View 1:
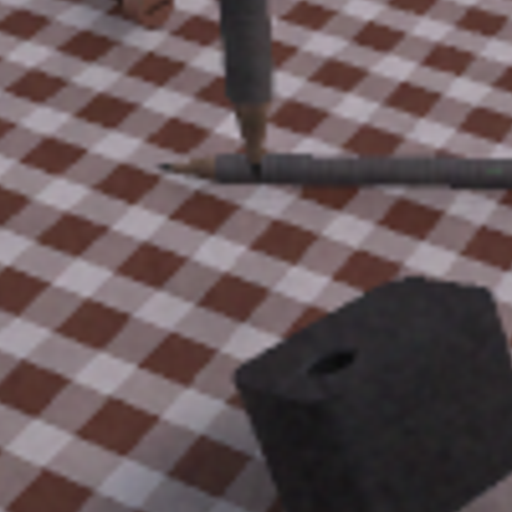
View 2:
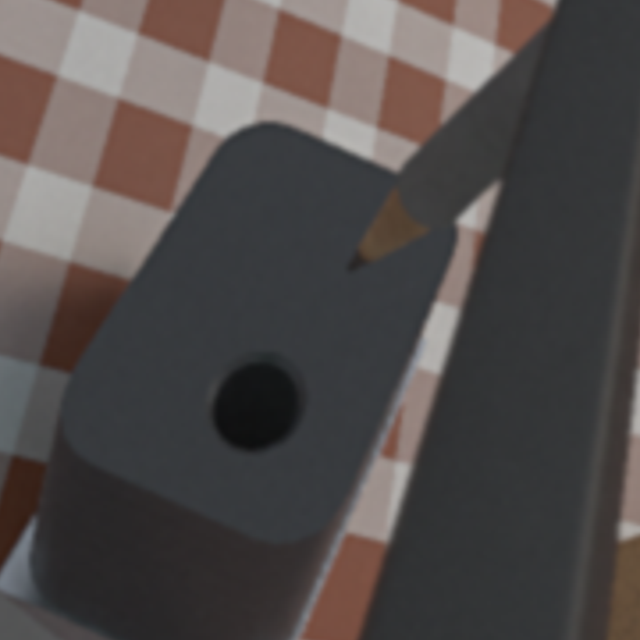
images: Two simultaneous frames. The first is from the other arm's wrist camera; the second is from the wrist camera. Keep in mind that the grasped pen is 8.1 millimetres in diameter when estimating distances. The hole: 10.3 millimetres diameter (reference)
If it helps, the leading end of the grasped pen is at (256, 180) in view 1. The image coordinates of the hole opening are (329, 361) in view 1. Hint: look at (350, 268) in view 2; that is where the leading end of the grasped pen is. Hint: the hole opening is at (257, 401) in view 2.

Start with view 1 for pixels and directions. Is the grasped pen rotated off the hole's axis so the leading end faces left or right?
Left
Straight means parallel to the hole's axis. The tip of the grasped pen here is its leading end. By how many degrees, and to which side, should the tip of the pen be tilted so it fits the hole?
14° to the right
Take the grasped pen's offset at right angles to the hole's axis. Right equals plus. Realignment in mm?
1.2 mm
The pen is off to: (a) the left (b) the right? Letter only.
a
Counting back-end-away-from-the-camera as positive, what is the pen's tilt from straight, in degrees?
-14 degrees
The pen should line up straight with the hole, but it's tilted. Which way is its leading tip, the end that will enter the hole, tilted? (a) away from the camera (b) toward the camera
a
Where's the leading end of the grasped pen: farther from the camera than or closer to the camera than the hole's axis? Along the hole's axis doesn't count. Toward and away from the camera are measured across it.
Closer
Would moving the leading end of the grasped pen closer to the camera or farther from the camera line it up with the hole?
Farther
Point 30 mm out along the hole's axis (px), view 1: (276, 216)
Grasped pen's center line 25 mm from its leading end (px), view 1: (246, 43)
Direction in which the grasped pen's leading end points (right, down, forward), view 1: [-0.01, 0.83, 0.55]
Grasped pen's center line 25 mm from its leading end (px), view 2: (479, 143)
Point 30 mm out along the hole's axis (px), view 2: (303, 257)
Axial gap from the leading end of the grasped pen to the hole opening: 39.2 mm
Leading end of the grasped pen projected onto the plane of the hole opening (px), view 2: (283, 460)
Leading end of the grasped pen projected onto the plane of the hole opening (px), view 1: (328, 378)
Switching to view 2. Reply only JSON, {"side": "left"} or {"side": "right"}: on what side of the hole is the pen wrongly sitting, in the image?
{"side": "right"}
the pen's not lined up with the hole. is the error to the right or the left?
to the right
